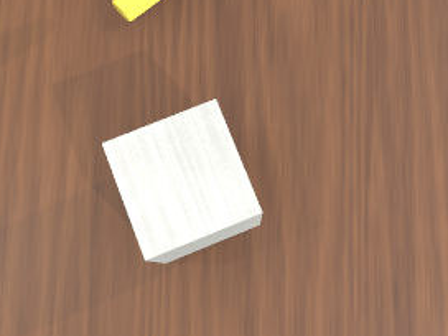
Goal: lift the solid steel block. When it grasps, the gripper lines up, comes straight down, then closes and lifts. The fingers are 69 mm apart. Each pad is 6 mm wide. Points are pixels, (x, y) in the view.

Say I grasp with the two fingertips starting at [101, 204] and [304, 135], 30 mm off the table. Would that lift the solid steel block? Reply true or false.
true
